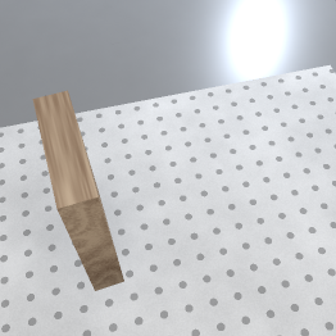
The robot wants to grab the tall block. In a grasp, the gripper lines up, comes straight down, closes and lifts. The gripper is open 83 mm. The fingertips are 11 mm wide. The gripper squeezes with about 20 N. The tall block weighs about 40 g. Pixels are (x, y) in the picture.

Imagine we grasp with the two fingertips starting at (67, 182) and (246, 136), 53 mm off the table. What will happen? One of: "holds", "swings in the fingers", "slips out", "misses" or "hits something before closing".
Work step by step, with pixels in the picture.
Way in: a finger hits the tall block at (55, 158).
Answer: hits something before closing
